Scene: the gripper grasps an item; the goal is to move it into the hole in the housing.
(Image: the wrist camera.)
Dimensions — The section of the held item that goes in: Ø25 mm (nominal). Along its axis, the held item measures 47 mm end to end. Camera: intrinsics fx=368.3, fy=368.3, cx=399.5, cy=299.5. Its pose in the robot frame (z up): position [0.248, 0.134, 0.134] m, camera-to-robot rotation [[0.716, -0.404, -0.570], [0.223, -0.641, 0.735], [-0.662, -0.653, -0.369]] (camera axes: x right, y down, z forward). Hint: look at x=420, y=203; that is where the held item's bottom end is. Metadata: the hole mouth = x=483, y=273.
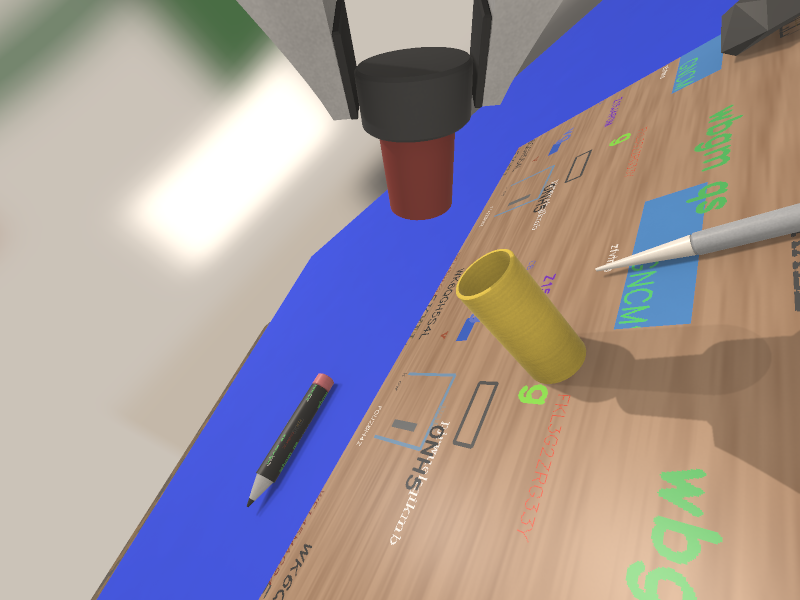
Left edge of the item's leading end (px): x=392, y=211
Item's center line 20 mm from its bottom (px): x=417, y=151
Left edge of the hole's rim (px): x=459, y=292
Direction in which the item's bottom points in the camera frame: [0.09, 0.70, 0.70]
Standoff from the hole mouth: 40.3 mm
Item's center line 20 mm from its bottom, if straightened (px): x=385, y=161
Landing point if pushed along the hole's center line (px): x=482, y=274

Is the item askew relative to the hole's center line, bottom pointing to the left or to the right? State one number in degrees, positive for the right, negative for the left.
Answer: -32

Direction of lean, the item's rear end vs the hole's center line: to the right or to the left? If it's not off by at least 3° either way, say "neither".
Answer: Right

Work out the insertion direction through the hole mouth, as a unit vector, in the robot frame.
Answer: [0.00, 0.00, -1.00]

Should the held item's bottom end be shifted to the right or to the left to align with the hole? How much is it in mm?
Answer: 0.7 mm right

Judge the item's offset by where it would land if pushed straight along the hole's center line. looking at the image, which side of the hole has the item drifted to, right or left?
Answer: left

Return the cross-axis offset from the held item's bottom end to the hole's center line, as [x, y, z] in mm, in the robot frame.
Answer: [0.4, 0.8, 0.0]

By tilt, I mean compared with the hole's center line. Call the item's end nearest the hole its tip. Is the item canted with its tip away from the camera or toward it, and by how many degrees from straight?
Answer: Tip away from the camera, 23°

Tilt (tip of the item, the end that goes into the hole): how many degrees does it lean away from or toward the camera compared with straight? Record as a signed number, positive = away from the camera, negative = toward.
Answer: 23°
